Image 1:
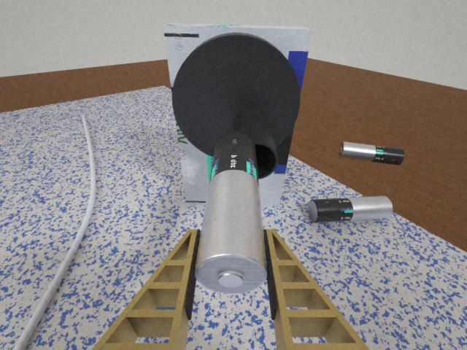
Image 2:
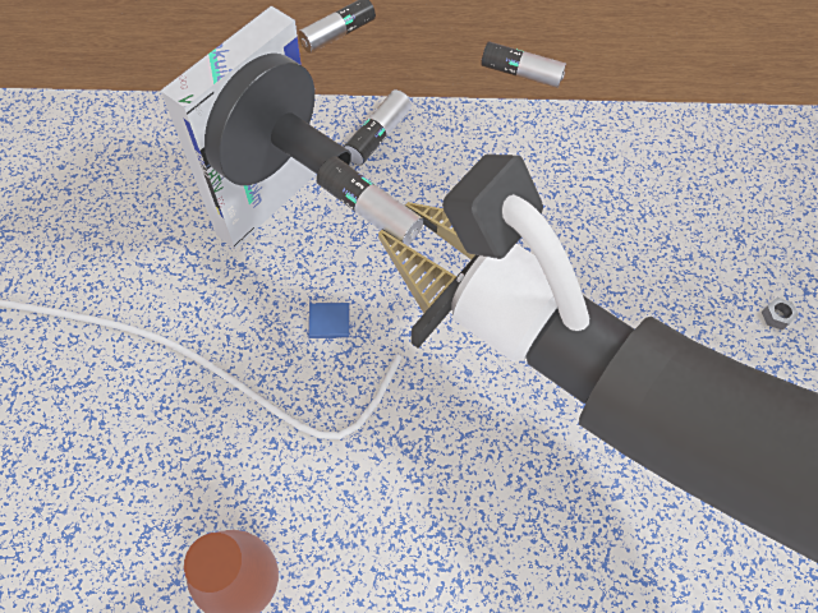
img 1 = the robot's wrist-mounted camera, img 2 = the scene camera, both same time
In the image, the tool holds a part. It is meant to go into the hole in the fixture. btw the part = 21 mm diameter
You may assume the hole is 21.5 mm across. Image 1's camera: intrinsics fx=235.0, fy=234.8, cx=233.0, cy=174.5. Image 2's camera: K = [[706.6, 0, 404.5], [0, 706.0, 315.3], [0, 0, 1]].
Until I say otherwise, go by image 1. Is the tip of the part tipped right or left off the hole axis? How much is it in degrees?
1 degree right
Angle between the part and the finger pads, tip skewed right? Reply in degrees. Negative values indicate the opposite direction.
1
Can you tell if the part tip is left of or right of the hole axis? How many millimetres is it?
10.5 mm left
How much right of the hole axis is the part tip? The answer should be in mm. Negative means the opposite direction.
-10.5
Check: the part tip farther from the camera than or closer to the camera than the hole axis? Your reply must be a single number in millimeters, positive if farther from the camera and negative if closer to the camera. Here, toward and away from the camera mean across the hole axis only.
-9.1
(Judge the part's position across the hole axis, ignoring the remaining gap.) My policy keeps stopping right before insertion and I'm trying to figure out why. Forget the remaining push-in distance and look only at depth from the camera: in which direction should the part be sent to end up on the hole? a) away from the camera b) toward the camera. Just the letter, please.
a
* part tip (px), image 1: (235, 149)
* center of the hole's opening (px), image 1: (255, 161)
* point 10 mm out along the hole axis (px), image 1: (257, 172)
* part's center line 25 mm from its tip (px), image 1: (234, 179)
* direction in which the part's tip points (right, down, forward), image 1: [0.02, -0.61, 0.80]
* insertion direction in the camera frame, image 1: [0.00, -0.59, 0.81]
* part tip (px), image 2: (327, 170)
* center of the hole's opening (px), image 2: (339, 166)
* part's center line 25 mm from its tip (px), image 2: (357, 192)
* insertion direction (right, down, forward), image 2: [-0.78, -0.56, 0.26]
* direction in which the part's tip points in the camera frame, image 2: [-0.77, -0.59, 0.26]
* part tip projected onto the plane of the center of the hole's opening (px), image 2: (326, 170)
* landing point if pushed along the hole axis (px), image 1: (235, 149)
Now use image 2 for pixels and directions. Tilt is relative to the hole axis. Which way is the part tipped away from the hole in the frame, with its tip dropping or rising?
rising
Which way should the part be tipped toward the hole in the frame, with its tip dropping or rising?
dropping
